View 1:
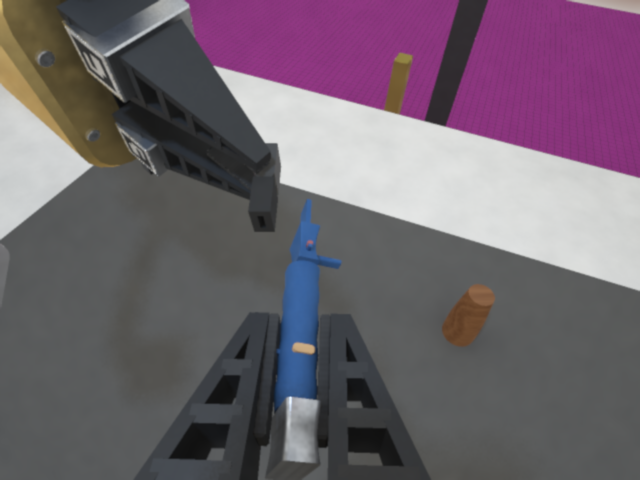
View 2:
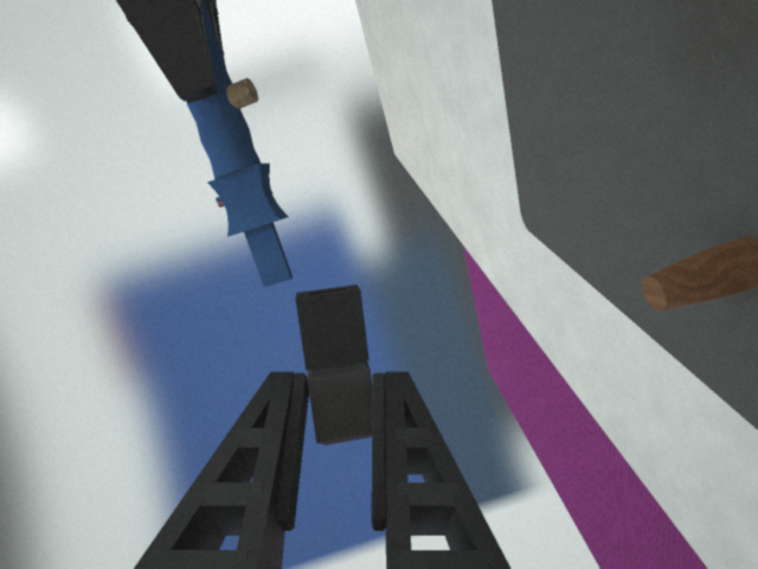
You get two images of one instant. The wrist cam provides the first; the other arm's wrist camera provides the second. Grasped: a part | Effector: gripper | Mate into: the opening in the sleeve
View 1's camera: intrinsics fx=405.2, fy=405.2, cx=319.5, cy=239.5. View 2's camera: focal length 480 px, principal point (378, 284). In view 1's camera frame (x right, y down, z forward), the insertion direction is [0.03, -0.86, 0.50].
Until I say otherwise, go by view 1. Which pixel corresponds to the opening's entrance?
(261, 222)
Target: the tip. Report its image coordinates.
(306, 206)
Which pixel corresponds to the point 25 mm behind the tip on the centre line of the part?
(301, 282)
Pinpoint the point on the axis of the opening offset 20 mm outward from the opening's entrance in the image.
(254, 285)
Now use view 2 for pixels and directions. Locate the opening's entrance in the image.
(327, 291)
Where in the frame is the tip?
(278, 282)
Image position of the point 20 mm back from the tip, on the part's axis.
(242, 183)
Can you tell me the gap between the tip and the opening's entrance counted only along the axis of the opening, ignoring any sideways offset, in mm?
0.7 mm
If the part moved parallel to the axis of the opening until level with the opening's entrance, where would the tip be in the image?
(279, 286)
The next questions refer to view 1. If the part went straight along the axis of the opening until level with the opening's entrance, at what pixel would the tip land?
(306, 204)
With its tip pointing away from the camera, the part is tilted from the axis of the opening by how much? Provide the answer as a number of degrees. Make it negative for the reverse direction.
11
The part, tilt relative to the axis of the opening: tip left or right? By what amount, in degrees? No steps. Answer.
right, 1°
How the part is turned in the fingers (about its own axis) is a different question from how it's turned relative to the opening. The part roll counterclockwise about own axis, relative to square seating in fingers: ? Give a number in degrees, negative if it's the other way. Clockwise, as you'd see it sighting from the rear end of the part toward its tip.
-19
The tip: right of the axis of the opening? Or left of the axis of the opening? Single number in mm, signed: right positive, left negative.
11.9
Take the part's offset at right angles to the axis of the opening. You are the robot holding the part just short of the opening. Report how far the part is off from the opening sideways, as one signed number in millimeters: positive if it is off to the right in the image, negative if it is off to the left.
+11.9 mm
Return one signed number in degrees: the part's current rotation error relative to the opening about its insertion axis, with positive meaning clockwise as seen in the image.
19
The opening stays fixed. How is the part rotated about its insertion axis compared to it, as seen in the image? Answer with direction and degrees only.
clockwise 19 degrees
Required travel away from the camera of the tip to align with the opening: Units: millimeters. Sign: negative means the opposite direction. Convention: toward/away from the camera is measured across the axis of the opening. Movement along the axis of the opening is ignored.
11.0
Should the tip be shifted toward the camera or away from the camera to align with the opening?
away
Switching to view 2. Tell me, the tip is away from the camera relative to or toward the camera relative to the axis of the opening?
away
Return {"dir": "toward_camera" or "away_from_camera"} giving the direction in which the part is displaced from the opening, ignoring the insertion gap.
{"dir": "away_from_camera"}
